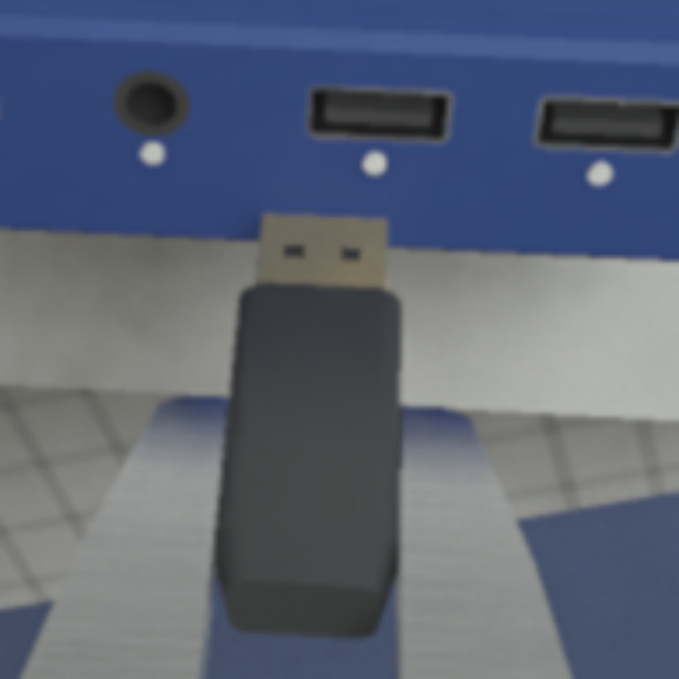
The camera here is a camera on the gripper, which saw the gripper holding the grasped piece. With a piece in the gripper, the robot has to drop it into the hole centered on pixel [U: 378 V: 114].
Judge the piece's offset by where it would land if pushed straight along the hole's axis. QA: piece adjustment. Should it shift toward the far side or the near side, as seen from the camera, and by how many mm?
Near side, 14 mm
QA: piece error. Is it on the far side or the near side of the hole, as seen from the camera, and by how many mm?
Far side, 14 mm
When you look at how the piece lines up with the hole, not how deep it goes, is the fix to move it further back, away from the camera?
No
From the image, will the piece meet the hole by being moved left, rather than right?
No
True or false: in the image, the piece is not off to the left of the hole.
False
